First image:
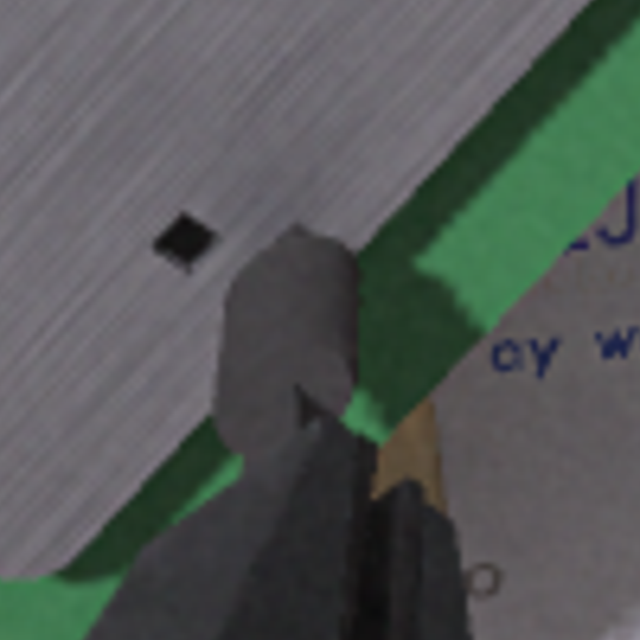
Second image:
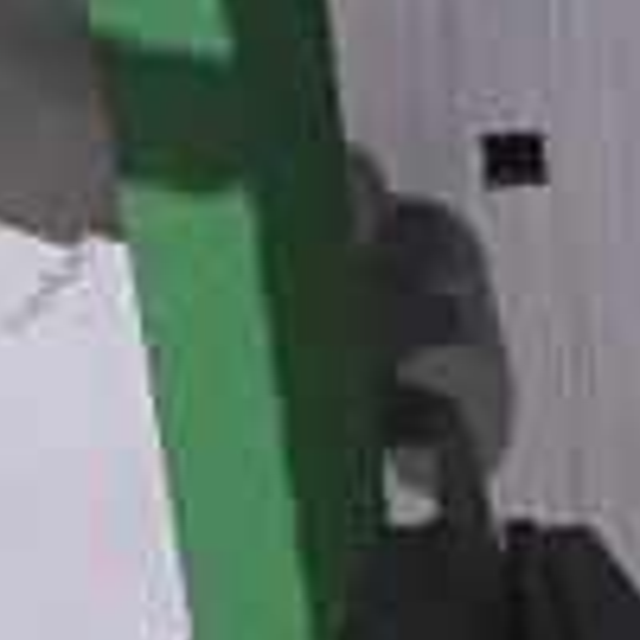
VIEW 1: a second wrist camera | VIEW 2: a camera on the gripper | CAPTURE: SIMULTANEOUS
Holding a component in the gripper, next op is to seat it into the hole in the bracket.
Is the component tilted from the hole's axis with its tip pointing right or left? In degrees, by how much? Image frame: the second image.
5 degrees left

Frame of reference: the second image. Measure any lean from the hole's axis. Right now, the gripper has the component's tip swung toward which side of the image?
Left

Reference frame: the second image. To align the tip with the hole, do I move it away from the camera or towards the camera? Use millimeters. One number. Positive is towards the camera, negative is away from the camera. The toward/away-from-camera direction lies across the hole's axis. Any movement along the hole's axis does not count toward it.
4.7

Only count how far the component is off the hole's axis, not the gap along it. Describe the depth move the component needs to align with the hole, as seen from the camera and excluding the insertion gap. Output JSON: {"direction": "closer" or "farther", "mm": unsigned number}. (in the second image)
{"direction": "closer", "mm": 4.7}

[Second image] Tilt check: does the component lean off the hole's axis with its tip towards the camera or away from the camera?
Away

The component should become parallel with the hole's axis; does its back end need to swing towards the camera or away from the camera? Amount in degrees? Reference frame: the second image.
2 degrees away

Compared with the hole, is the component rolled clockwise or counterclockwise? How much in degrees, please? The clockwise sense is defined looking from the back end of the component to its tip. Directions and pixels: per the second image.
Unclear from this view: somewhere between 23 degrees clockwise and 6 degrees counterclockwise. I'd look again from closer, or from another side.

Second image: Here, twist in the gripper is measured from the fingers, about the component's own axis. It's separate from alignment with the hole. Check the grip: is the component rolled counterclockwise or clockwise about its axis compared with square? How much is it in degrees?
Hard to tell from this view: somewhere between 18 degrees clockwise and 11 degrees counterclockwise. A closer look or another angle would help.

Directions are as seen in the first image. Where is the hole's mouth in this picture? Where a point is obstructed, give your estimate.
(187, 243)

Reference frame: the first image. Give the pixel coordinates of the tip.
(295, 251)

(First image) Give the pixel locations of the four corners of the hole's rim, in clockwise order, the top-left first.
(183, 210), (225, 239), (191, 276), (148, 248)

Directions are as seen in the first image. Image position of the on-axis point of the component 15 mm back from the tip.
(287, 356)

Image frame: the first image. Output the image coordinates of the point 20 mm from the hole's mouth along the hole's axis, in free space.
(193, 395)

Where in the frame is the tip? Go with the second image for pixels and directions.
(415, 230)

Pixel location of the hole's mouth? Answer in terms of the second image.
(513, 159)

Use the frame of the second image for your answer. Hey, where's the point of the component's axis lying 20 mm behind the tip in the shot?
(444, 412)

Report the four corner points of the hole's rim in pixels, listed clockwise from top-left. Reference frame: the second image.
(479, 134), (543, 130), (547, 184), (484, 189)

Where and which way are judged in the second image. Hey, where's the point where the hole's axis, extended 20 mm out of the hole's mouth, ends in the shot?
(522, 349)

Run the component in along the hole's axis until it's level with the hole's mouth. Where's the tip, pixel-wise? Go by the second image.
(415, 227)

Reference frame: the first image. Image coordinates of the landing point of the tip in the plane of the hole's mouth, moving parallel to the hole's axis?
(295, 249)

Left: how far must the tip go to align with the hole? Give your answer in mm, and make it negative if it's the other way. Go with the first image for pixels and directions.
7.5

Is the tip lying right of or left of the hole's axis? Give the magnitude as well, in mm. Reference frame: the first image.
7.5 mm right
